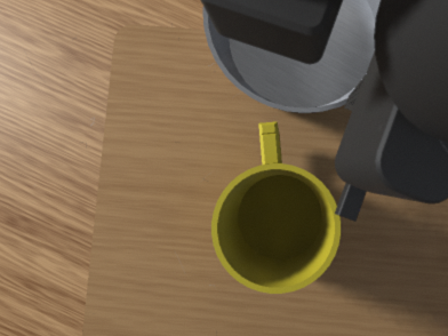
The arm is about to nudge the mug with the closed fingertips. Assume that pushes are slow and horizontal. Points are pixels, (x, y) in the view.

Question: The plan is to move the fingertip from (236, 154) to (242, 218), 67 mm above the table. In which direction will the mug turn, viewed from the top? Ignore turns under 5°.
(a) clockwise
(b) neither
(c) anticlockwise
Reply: c
